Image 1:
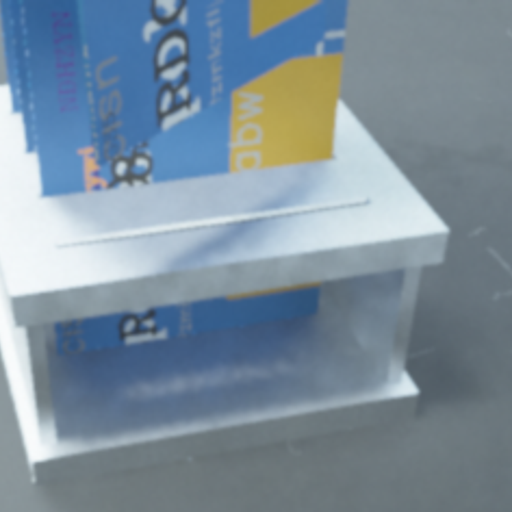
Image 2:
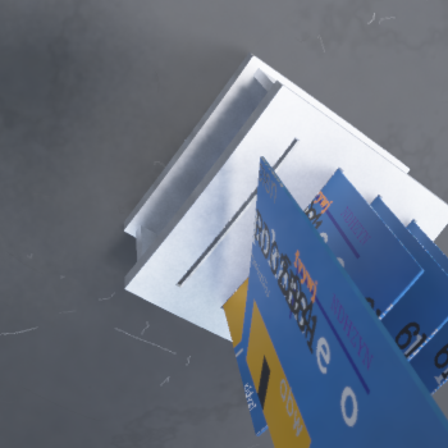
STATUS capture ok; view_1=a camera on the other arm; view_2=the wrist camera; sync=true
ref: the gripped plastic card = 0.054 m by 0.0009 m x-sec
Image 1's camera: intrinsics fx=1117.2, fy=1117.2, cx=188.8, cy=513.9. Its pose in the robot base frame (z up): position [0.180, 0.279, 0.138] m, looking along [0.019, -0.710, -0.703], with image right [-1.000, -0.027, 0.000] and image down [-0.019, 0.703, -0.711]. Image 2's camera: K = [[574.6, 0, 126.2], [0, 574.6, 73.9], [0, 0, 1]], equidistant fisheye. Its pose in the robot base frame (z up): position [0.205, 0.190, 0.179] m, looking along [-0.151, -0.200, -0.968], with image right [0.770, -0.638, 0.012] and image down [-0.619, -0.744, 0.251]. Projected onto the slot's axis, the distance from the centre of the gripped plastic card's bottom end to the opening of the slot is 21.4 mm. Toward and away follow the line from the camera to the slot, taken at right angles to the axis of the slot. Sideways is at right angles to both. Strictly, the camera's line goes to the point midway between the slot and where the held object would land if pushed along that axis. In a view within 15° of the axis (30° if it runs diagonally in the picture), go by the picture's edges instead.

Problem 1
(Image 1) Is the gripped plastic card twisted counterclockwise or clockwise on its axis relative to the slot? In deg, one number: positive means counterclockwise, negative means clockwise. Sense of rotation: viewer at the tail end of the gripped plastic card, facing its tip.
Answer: +34

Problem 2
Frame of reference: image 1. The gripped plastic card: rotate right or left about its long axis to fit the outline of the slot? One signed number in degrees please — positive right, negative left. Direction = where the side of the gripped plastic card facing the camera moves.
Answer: -34

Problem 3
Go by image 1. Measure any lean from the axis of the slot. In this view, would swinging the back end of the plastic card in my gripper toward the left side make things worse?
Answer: Yes

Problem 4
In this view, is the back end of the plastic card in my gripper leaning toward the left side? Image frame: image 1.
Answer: Yes

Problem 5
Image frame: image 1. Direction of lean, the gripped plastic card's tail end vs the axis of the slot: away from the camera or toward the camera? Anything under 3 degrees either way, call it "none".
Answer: none
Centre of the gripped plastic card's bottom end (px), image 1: [218, 98]
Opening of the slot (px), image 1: [216, 222]
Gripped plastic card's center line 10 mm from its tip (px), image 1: [217, 34]
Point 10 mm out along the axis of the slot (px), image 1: [217, 167]
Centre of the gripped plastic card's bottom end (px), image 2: [252, 258]
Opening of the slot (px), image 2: [236, 217]
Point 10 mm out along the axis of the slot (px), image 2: [243, 235]
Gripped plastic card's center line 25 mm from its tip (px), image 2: [279, 318]
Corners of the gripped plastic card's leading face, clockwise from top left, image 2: [259, 161], [263, 161], [244, 339], [241, 339]
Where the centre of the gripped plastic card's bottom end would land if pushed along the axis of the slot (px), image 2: [236, 217]
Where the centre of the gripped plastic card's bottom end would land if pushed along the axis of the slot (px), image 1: [216, 222]
